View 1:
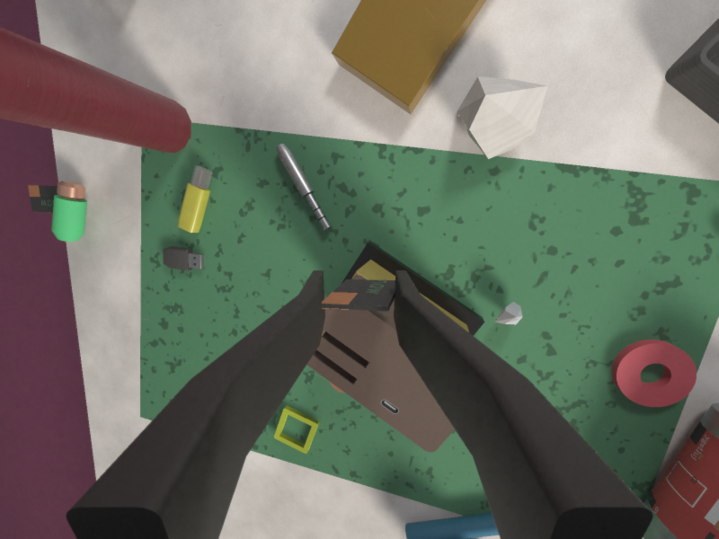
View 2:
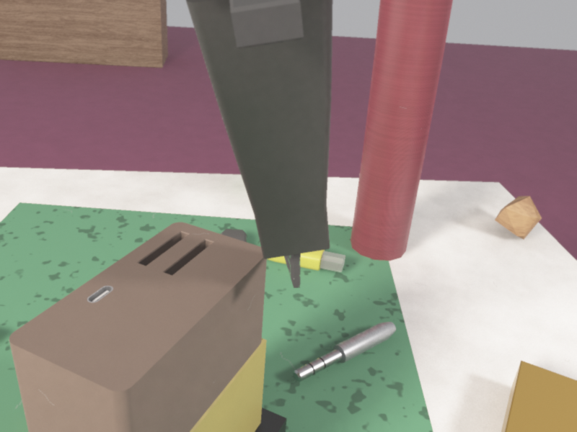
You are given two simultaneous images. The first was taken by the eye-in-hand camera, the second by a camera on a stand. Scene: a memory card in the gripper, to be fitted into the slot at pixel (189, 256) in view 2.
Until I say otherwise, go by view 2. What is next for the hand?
Tilt the memory card's rear end 4° right and 2° towards the camera, pivoting on its leading end. Twist it 35° clockwise, as seen from its rear end. Shift the memory card 34.8 mm left and 11.5 mm away from the camera. Then slide it straight in.
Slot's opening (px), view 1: (345, 349)
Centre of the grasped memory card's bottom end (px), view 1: (373, 281)
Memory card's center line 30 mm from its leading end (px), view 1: (355, 305)
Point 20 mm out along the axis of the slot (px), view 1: (332, 369)
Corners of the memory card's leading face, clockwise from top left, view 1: (346, 279), (400, 280), (400, 284), (346, 283)
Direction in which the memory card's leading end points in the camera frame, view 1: [0.25, -0.23, 0.94]
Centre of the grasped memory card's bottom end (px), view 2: (290, 268)
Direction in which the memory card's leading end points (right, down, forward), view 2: [0.00, 0.90, 0.44]
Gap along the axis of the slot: 3.6 mm
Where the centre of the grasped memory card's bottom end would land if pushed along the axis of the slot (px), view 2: (289, 277)
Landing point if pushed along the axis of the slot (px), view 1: (374, 280)
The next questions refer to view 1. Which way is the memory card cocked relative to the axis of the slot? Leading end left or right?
Right
